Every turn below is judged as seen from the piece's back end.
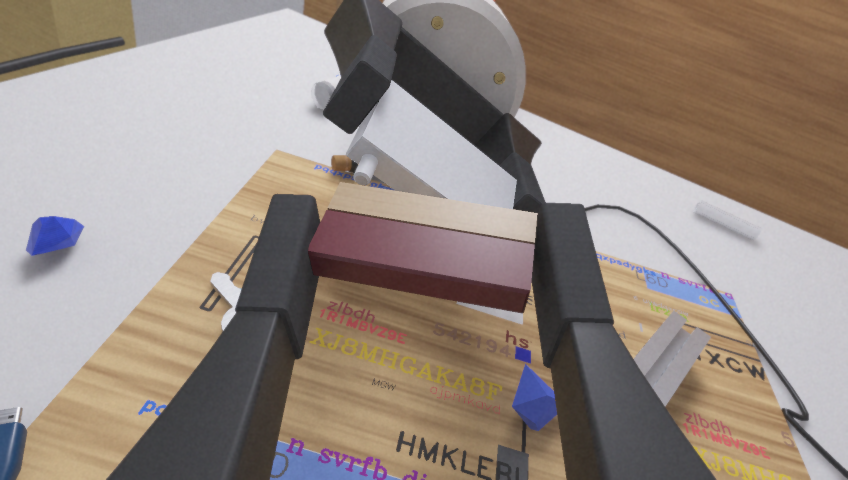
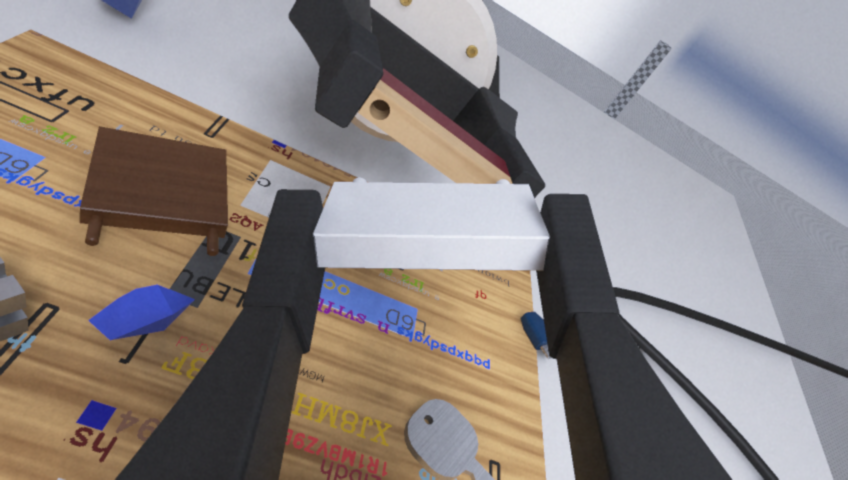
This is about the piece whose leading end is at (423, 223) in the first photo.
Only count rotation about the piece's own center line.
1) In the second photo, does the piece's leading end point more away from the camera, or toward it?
away
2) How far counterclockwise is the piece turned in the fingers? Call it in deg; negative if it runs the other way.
0
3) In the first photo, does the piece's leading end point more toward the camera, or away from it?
toward
